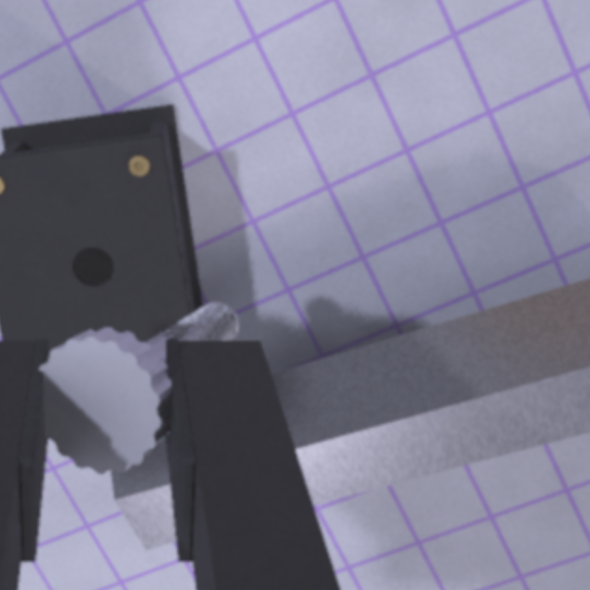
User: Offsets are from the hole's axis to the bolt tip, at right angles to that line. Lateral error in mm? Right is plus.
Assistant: 26.2 mm
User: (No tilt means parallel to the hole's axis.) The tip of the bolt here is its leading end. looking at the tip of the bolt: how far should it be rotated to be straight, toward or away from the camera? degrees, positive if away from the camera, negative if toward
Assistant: -5°
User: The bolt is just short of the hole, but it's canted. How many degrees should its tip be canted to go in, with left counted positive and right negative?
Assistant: +20°
